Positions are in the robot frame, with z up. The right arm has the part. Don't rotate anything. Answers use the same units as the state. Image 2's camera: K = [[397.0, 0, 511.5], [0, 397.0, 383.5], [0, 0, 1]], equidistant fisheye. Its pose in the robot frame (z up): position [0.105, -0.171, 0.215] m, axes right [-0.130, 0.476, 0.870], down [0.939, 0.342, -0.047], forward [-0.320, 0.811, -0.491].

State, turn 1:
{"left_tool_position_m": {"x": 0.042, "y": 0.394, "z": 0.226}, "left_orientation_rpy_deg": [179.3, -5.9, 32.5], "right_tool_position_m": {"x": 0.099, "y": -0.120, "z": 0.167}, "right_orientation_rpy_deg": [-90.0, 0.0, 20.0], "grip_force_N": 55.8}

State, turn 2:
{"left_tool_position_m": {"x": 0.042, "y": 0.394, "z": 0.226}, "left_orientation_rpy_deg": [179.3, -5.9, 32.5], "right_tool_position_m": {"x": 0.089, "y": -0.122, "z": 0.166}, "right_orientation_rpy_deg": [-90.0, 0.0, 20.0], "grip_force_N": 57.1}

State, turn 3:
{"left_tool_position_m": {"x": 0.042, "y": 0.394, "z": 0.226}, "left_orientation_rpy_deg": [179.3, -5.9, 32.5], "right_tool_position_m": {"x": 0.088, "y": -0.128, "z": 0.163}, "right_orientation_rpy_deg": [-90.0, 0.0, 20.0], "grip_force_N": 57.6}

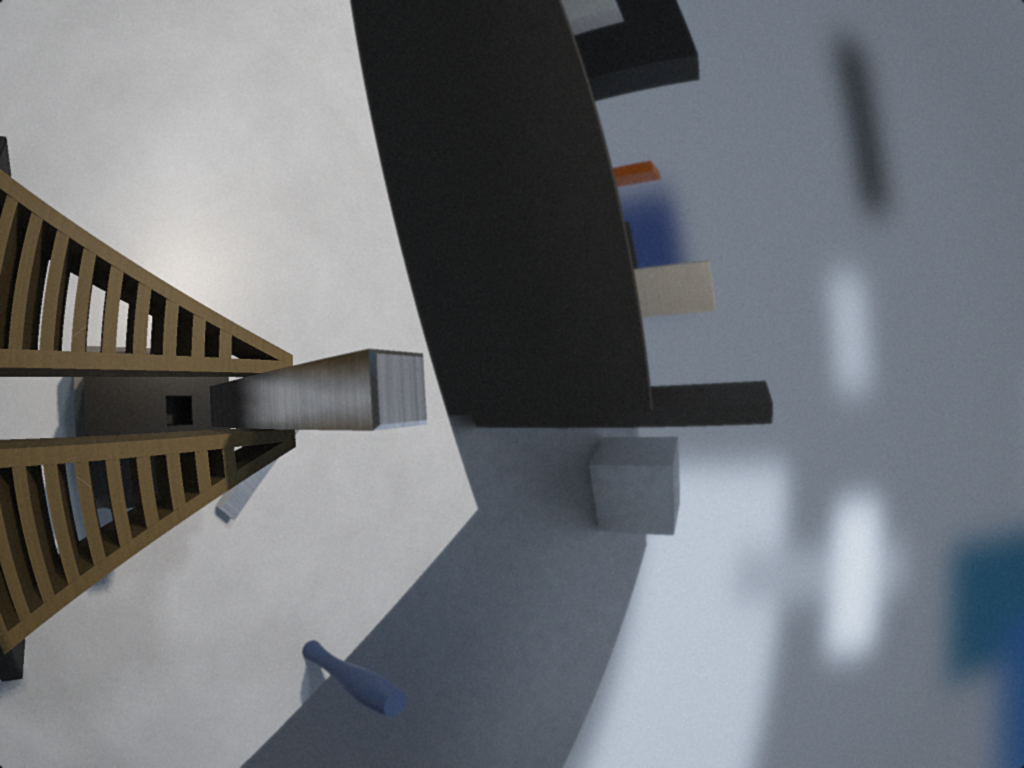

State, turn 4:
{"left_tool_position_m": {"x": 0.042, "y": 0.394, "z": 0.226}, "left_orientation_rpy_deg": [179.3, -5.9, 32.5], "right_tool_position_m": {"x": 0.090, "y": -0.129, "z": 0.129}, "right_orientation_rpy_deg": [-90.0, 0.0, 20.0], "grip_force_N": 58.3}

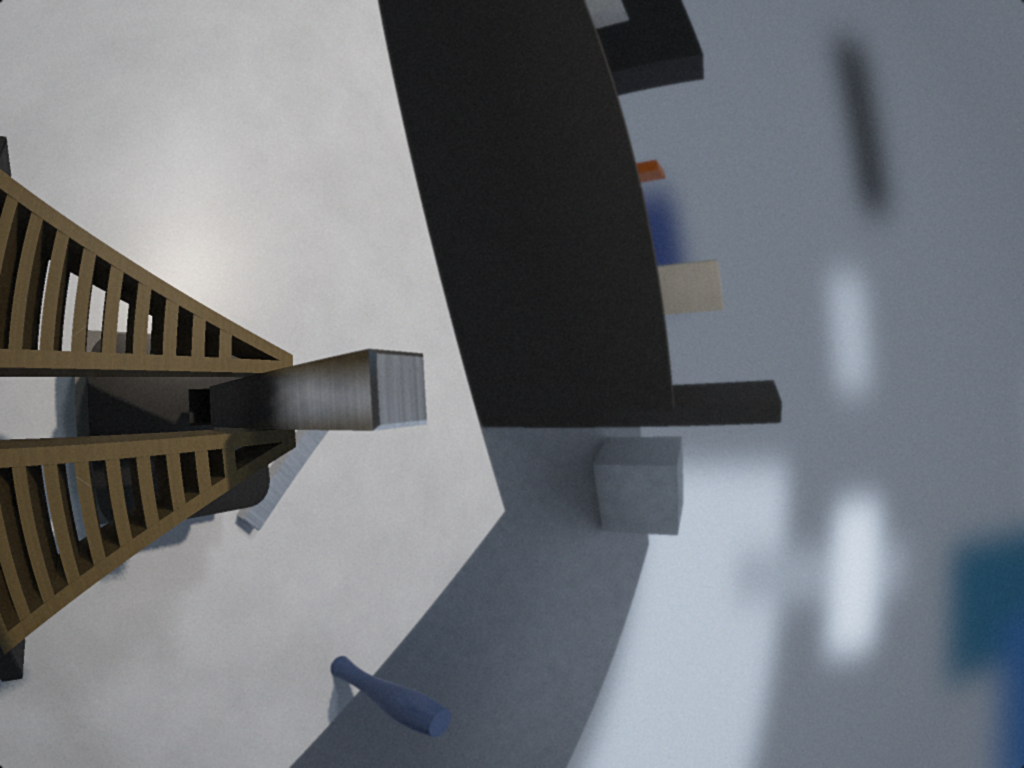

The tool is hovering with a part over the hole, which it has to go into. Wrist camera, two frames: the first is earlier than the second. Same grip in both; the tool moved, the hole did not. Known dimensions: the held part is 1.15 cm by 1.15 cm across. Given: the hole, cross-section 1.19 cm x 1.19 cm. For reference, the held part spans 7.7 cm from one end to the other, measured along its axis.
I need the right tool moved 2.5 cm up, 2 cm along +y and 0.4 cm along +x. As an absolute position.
{"x": 0.094, "y": -0.109, "z": 0.154}
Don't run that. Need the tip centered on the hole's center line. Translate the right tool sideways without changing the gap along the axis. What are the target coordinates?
{"x": 0.091, "y": -0.131, "z": 0.129}
